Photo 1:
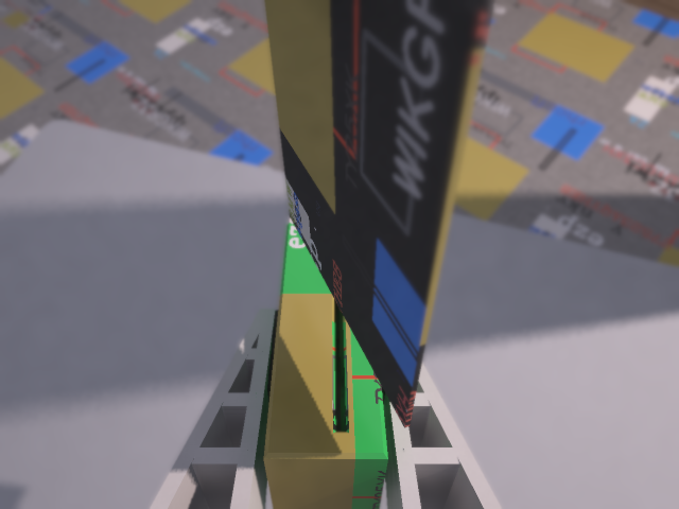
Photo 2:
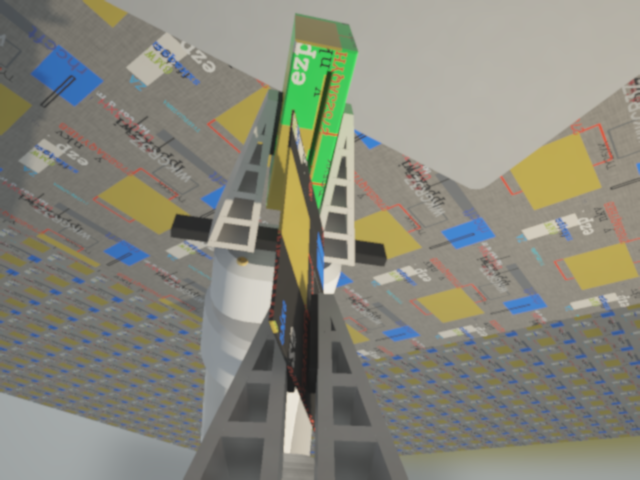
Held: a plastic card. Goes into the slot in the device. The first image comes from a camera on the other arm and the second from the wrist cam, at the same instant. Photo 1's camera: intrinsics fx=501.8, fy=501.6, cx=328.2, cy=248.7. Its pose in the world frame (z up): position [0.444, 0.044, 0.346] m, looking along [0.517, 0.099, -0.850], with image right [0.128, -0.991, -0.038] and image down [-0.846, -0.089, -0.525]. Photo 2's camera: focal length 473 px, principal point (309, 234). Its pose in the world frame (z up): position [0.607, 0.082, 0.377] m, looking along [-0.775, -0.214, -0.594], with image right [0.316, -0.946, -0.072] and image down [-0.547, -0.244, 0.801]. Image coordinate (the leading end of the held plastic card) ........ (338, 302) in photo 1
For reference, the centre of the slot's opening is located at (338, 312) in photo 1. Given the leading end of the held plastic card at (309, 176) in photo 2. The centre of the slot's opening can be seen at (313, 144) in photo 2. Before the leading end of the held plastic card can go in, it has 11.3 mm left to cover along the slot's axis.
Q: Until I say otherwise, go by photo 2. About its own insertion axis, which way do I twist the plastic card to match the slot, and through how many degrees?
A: Clockwise, through 22.6 degrees.

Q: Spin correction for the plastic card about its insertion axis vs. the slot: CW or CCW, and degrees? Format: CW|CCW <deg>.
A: CW 22.6

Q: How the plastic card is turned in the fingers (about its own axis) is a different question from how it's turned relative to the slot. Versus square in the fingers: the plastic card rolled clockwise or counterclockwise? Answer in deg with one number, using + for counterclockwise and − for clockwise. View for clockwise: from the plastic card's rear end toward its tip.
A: 13.0

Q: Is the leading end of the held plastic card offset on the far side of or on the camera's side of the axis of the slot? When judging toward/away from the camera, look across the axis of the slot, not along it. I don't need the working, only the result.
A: Far side

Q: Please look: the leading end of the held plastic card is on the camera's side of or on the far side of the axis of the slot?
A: Far side

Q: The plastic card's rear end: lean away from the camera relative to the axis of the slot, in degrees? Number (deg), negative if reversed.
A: 3.9

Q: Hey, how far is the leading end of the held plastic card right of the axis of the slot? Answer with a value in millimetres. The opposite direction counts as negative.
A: -2.0

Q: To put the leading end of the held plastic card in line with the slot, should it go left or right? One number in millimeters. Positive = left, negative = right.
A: -2.0

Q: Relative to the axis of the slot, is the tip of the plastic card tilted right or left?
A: Right

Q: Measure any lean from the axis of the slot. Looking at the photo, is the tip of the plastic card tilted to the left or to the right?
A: To the right.

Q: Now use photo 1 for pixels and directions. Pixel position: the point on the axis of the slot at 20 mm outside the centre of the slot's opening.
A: (340, 243)

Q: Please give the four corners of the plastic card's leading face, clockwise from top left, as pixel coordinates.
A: (291, 220), (295, 219), (405, 418), (400, 420)

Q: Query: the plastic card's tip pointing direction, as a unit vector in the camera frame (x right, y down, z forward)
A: [0.03, 0.69, 0.72]

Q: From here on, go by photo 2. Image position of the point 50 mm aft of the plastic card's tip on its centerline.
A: (305, 278)

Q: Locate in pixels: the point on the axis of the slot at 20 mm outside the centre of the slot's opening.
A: (315, 171)

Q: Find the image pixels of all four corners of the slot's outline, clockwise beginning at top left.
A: (326, 72), (332, 73), (302, 204), (297, 203)

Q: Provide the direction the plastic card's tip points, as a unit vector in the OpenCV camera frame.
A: [0.02, -0.67, 0.75]

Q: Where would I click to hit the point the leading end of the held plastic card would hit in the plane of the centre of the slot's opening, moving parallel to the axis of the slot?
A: (308, 161)

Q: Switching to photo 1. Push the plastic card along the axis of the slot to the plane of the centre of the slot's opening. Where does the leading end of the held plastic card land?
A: (337, 339)
